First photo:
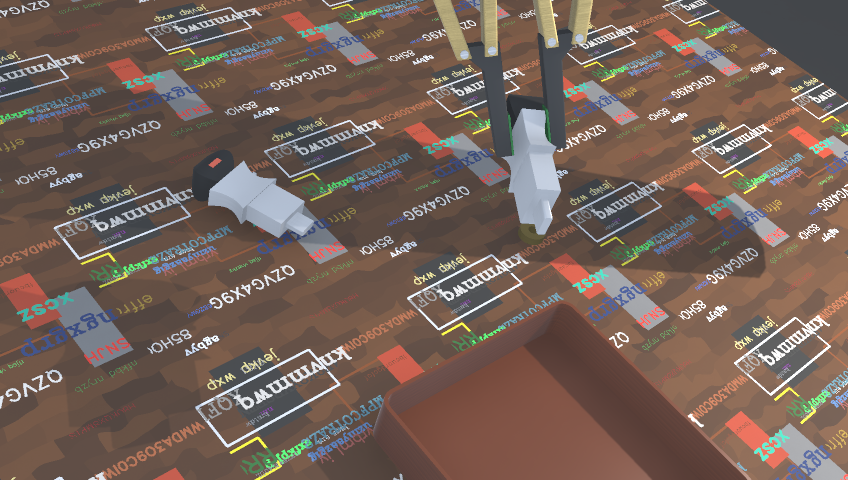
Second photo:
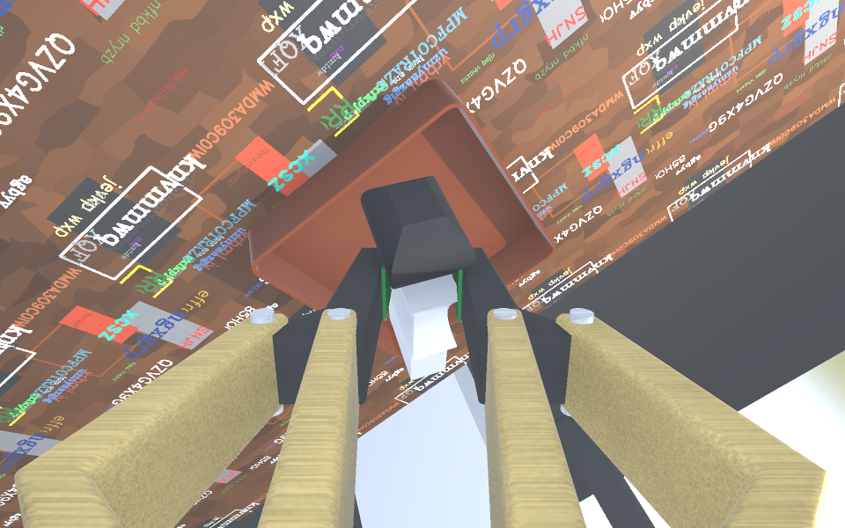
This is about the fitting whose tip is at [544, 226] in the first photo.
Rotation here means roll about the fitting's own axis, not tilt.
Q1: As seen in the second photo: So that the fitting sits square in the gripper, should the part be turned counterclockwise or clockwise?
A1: Clockwise
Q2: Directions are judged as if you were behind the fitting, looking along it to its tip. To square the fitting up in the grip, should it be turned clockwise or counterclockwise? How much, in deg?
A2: Clockwise, 19°
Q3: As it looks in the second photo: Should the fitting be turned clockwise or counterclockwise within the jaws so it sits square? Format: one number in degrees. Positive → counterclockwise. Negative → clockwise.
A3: -19
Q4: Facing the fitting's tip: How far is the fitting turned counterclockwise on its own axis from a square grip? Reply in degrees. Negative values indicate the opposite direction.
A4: -19
